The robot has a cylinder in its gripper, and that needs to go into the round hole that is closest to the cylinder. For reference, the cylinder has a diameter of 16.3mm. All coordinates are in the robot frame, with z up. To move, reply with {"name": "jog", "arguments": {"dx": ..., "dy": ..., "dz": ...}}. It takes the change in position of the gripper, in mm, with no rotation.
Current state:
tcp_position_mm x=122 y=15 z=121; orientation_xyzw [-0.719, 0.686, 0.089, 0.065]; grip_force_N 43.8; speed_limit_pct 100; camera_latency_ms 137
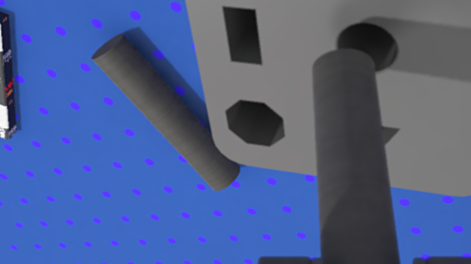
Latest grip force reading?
43.8 N
